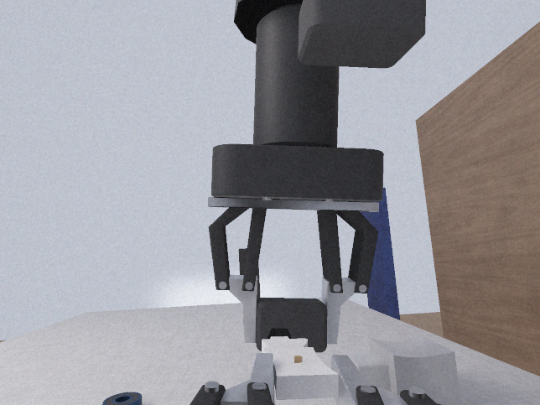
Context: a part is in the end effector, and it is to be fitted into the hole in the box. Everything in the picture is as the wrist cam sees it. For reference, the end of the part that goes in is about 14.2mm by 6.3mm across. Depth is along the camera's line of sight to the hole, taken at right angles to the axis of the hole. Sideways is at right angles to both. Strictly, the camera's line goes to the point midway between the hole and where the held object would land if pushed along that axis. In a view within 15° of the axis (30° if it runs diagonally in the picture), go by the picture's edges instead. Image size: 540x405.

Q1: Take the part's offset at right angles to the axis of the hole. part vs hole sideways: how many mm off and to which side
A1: 1.8 mm, left
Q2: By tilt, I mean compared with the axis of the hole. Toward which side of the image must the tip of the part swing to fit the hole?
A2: Right
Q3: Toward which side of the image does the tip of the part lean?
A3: Left
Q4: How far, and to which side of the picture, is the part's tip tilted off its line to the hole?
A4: 5° to the left
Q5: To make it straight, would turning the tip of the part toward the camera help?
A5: No
